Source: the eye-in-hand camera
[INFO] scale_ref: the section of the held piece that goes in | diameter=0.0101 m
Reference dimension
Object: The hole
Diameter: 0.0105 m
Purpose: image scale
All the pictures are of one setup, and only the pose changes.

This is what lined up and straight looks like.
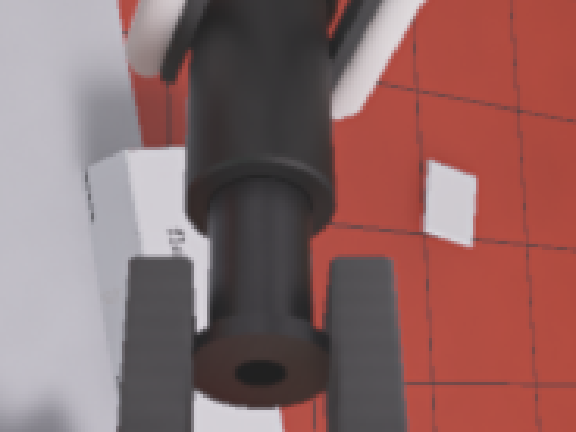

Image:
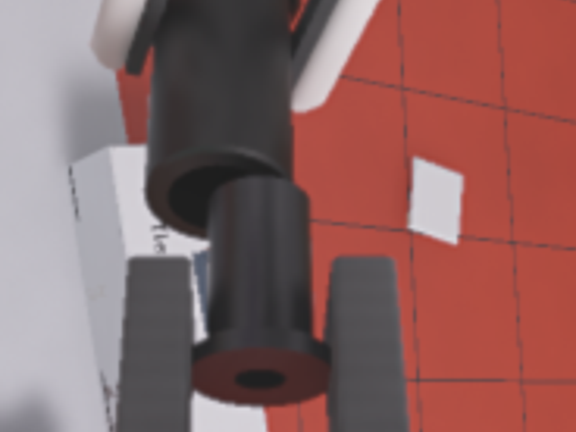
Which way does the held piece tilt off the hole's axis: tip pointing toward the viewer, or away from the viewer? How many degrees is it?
7 degrees toward

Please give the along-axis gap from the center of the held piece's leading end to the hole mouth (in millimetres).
2.2

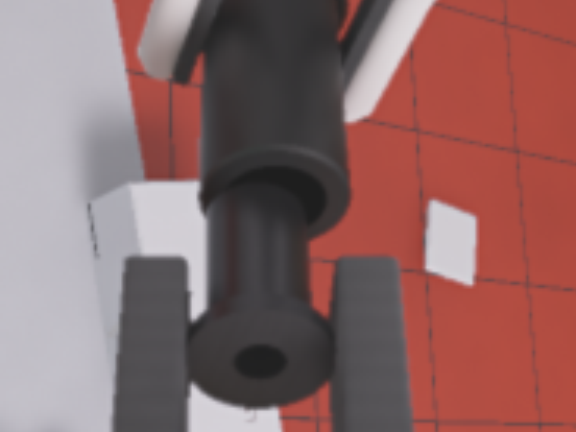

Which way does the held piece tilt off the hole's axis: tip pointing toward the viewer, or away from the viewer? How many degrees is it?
7 degrees away

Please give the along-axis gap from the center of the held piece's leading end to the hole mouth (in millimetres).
1.0

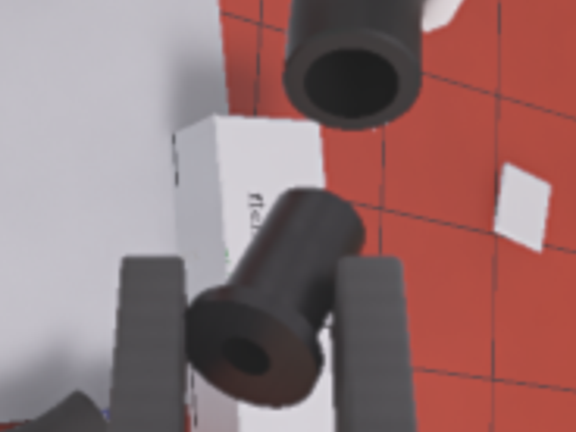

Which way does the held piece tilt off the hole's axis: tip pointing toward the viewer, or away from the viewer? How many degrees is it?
7 degrees away

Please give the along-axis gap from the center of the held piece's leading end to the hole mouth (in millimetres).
20.2

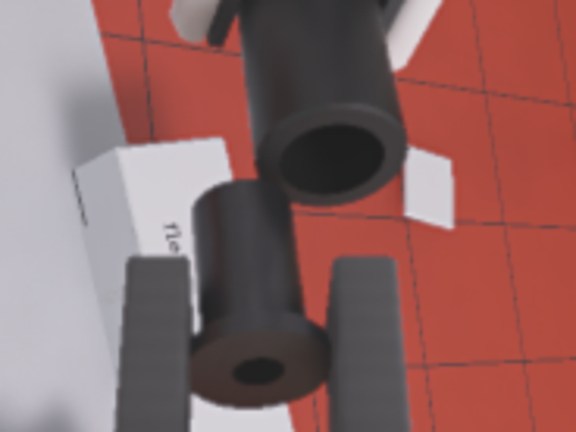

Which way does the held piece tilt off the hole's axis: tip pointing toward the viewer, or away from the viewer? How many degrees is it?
0 degrees

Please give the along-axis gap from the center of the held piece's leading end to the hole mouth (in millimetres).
2.9

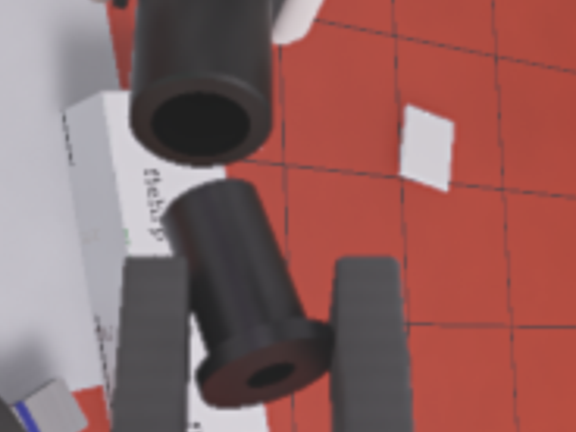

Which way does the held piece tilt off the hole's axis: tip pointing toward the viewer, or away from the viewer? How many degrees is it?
4 degrees toward

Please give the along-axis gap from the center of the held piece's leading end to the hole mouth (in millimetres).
11.8

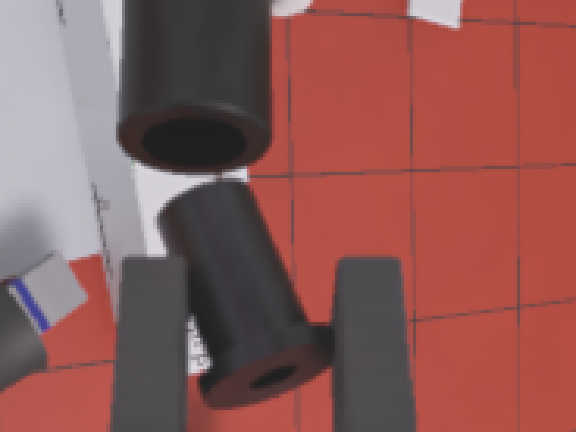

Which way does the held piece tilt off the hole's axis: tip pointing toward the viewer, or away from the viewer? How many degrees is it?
3 degrees away

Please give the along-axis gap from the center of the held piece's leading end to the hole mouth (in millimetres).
5.8

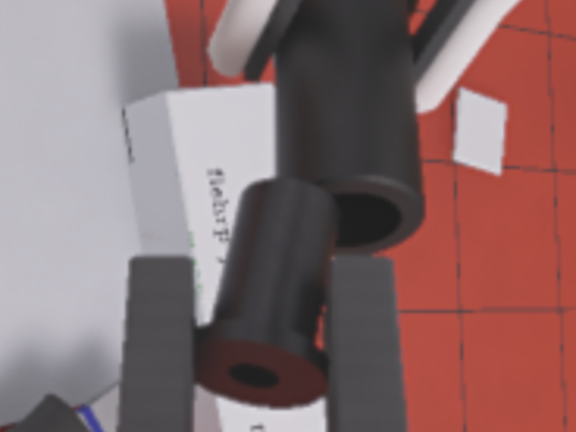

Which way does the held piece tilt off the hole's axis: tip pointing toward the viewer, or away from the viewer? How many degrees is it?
2 degrees away

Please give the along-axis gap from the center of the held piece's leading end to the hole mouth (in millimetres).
1.3
